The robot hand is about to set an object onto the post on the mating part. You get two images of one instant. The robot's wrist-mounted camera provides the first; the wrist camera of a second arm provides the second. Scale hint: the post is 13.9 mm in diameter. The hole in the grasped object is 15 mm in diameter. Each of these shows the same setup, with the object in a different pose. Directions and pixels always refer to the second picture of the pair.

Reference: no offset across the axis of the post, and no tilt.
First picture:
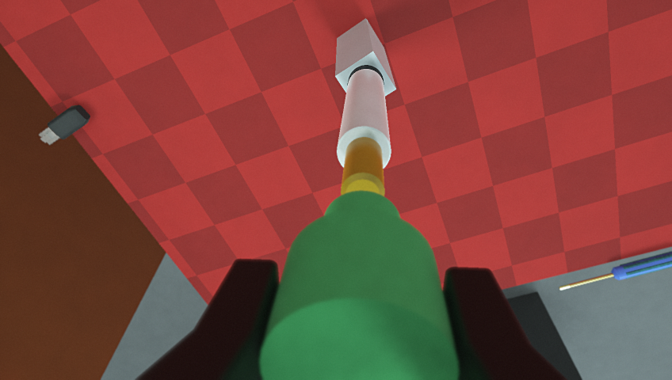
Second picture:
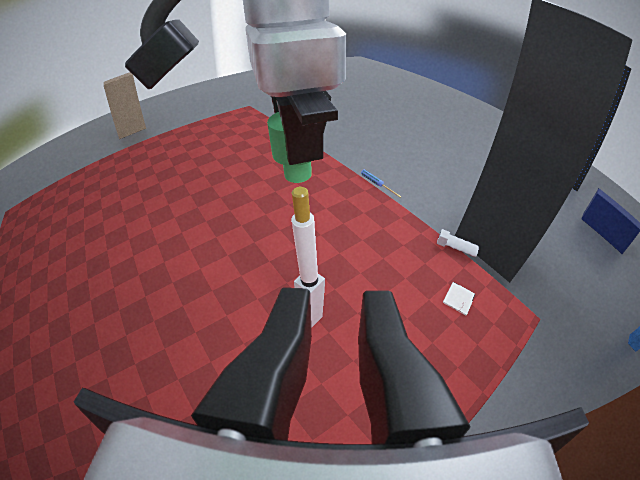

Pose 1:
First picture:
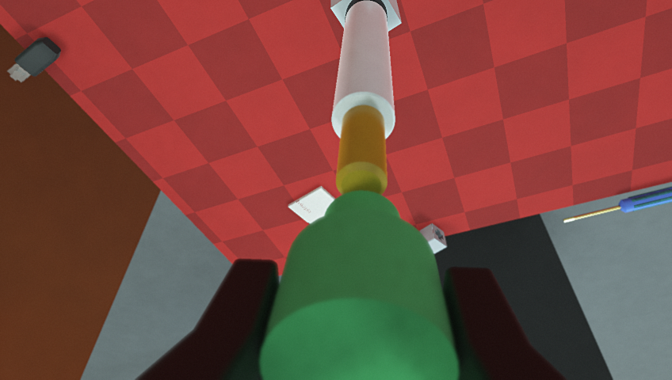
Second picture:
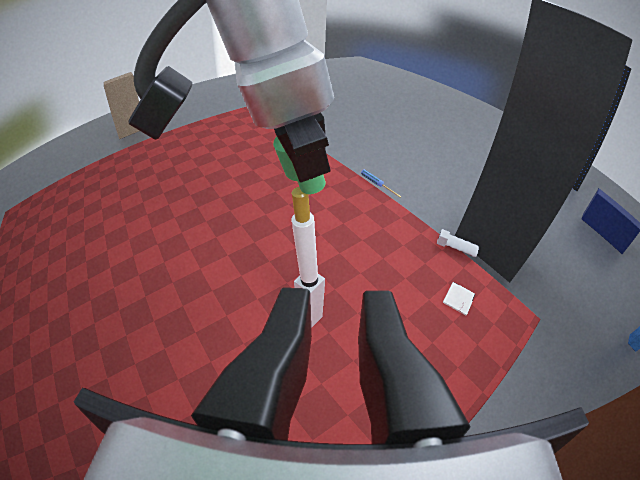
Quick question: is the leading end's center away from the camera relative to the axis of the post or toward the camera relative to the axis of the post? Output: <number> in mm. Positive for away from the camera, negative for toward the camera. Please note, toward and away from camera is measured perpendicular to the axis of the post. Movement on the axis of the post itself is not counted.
2.6
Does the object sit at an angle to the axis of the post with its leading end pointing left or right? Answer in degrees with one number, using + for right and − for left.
11
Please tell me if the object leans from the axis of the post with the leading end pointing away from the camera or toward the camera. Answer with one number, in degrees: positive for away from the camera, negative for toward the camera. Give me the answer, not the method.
2

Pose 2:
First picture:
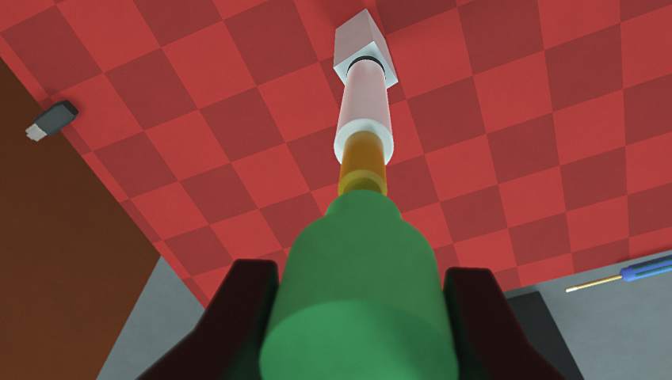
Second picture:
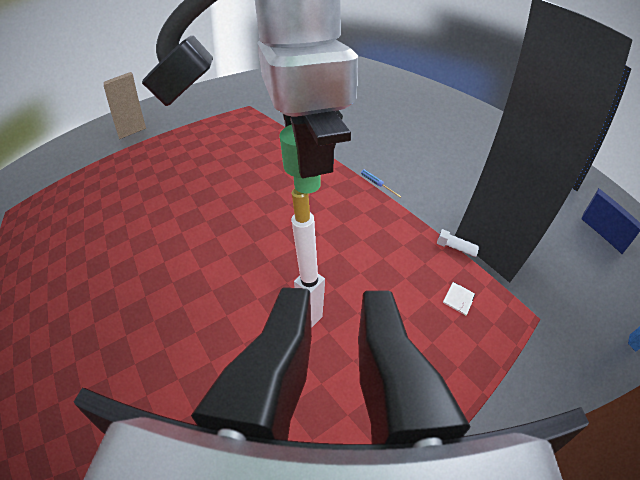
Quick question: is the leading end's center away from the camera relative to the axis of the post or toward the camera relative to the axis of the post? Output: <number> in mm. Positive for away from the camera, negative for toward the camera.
1.6
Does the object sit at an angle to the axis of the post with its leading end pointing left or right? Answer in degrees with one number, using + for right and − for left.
-1
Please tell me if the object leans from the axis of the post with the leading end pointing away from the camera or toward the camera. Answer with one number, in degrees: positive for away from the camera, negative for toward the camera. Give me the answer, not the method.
0

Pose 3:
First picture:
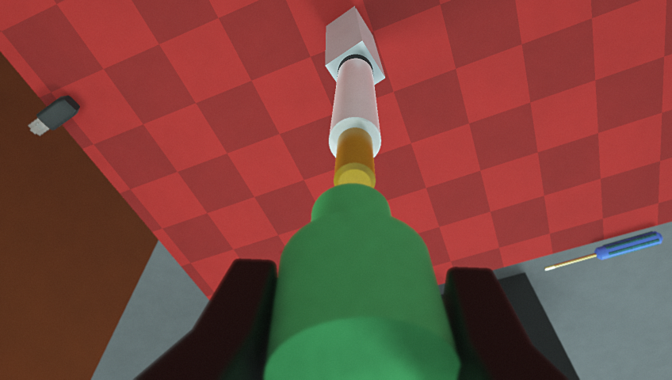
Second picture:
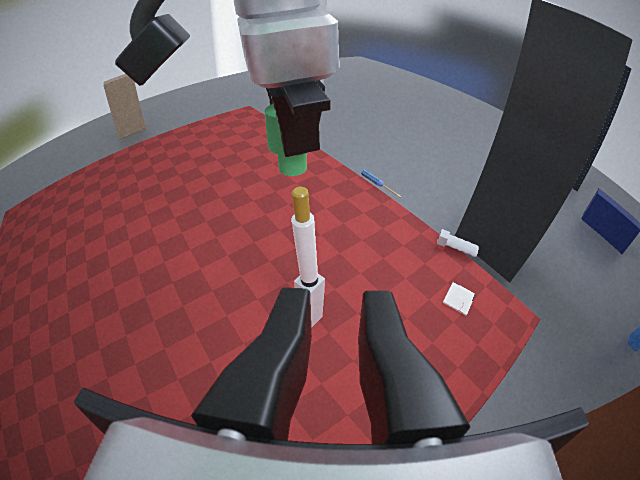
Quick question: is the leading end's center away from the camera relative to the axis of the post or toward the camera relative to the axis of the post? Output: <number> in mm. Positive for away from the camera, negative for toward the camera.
-1.5
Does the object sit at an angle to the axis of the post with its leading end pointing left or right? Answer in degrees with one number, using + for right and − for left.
-3
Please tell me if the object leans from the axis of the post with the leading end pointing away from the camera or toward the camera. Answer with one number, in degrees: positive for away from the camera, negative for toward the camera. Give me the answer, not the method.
-4
